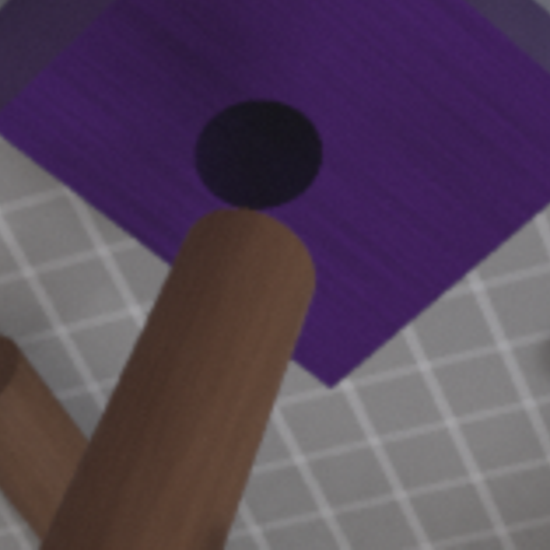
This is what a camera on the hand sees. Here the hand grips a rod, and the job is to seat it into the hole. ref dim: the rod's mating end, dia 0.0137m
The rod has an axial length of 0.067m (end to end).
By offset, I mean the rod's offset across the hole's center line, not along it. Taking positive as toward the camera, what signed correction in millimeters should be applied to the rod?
+1.4 mm
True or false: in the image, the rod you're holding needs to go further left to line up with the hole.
False
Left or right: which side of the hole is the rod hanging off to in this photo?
left
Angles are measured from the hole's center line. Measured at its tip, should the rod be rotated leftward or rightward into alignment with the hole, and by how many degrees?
Leftward, 20°
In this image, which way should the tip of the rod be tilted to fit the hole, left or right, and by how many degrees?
Left, 20 degrees
